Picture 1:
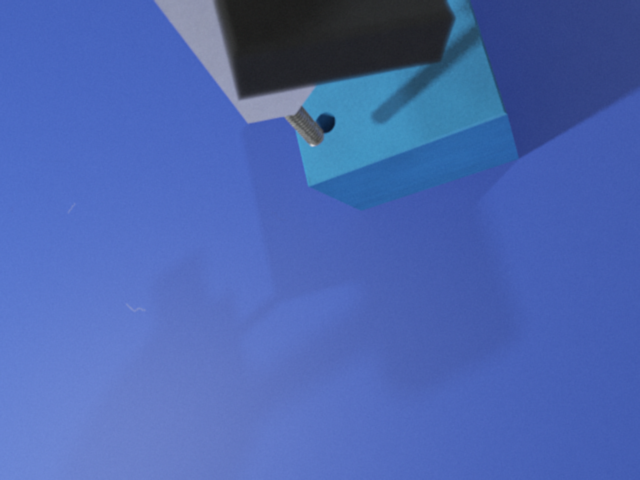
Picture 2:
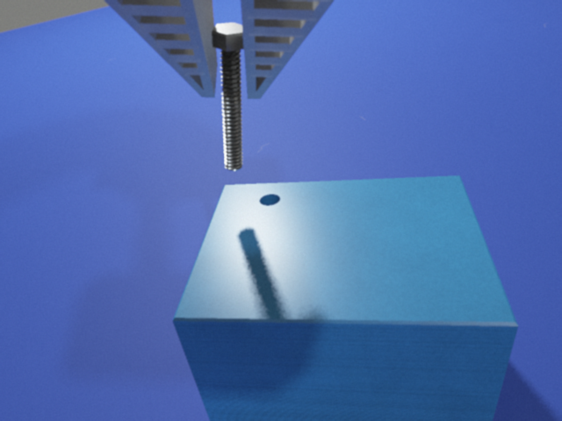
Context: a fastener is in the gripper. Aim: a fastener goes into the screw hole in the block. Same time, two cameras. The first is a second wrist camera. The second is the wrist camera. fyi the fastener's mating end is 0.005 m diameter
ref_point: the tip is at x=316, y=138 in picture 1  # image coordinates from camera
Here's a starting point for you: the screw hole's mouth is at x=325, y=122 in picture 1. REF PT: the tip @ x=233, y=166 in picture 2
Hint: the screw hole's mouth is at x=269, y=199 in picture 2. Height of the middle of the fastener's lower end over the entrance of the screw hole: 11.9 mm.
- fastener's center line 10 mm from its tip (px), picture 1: x=299, y=119
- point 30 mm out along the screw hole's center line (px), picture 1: x=273, y=83
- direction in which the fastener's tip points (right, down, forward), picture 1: [0.40, 0.27, 0.87]
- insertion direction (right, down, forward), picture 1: [0.43, 0.10, 0.90]
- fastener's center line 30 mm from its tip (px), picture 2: x=230, y=61
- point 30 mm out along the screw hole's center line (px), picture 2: x=254, y=102
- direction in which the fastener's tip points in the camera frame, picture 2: [-0.03, 0.76, 0.65]
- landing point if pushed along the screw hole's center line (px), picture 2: x=241, y=201
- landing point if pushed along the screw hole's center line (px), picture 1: x=333, y=150
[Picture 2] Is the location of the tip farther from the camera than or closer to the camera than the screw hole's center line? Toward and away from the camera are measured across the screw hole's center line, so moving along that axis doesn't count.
farther
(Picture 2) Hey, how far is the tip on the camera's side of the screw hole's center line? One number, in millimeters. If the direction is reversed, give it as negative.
-1.6
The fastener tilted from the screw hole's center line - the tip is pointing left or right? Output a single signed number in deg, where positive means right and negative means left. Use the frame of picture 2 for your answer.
-8
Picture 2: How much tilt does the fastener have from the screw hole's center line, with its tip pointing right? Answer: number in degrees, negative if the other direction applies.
-8
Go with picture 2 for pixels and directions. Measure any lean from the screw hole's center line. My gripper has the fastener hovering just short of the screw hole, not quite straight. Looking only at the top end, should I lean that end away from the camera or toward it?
Away from the camera.
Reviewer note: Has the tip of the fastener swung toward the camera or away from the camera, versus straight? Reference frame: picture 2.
The tip has swung 6° away from the camera.
